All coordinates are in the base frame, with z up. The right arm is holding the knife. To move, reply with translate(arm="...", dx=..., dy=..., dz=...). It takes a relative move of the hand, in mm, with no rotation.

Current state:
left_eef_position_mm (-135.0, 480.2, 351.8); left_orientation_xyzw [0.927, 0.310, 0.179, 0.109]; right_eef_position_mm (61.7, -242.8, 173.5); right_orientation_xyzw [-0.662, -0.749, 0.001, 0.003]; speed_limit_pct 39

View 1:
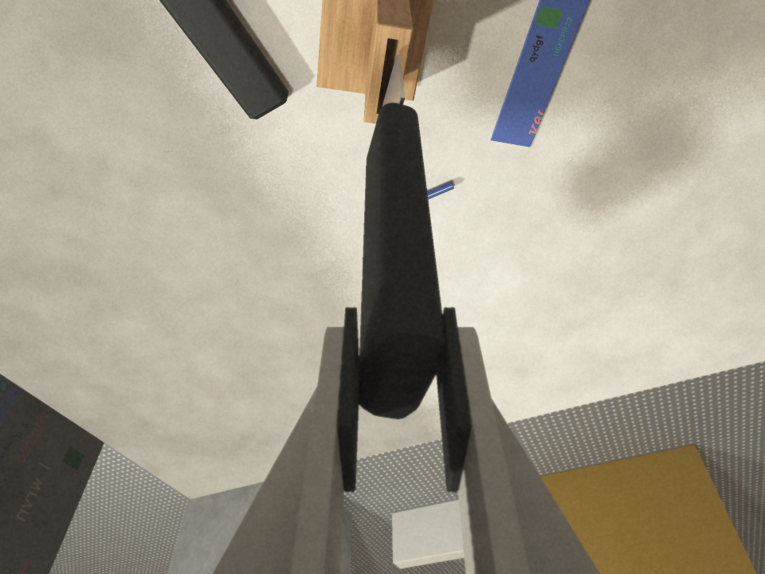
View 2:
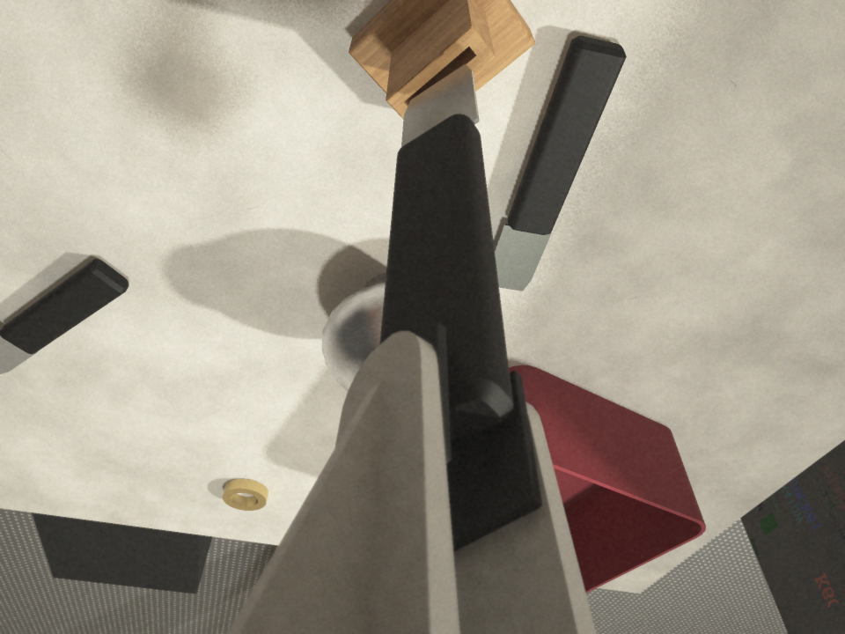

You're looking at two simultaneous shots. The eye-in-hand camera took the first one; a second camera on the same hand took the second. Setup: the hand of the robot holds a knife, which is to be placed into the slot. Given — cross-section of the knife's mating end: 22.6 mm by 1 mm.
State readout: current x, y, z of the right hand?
(61.7, -242.8, 173.5)
